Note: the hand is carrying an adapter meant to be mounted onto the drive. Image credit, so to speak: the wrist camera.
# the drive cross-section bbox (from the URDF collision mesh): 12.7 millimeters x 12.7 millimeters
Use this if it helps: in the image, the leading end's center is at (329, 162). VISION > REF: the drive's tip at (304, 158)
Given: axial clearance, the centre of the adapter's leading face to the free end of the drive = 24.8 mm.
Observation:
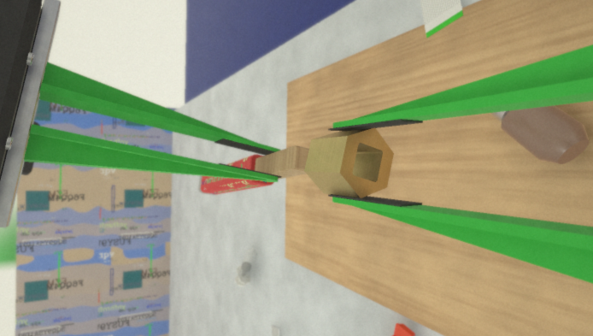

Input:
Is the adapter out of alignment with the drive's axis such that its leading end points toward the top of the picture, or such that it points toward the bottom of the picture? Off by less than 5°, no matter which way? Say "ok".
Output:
Up

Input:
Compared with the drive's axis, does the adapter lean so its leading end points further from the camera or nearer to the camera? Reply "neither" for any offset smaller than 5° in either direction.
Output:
neither

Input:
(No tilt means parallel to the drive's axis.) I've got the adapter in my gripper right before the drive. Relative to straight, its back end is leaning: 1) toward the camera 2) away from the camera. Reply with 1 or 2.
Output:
1

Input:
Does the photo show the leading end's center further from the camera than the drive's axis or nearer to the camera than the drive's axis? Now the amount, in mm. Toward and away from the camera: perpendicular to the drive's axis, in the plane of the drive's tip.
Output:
Nearer, 4.1 mm

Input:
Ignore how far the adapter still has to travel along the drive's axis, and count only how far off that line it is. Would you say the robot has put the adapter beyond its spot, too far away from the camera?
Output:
No

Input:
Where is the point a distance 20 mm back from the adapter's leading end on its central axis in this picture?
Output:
(359, 162)

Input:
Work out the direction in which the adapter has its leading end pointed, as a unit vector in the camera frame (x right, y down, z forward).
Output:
[-0.45, -0.01, 0.89]

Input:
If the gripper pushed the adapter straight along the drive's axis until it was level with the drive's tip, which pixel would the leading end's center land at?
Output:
(300, 168)

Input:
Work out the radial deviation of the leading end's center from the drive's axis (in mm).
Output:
6.1 mm
